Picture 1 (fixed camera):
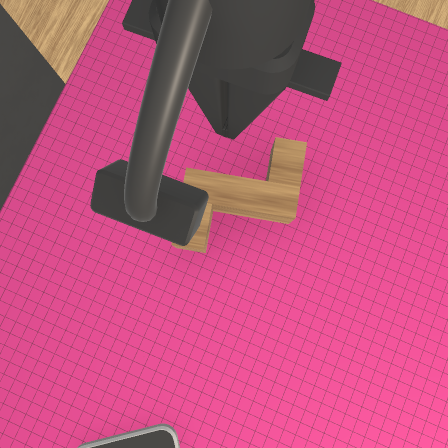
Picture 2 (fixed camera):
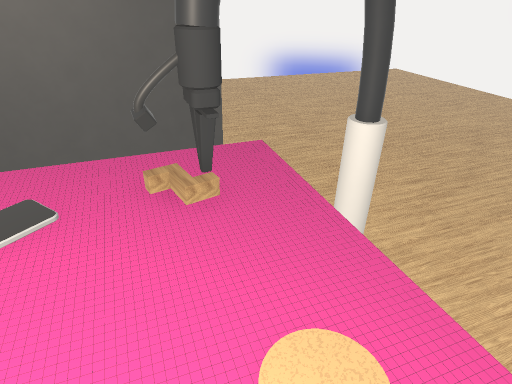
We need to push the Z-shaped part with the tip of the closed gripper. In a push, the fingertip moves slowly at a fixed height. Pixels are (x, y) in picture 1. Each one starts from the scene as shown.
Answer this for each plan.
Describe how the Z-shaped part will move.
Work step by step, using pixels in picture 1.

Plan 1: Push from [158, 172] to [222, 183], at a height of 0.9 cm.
Center of mass: [239, 196]
Looking along the push, its line passes 0.9 cm left of the center of mass.
Pushing on the left turns it clockwise.
Answer: It slides, and turns clockwise by about 10° (seen from above).

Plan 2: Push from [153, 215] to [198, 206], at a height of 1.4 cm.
Center of mass: [239, 196]
The line of the push goes through the center of mass.
That leaves almost no lever to turn it.
Answer: It slides along with almost no turn.
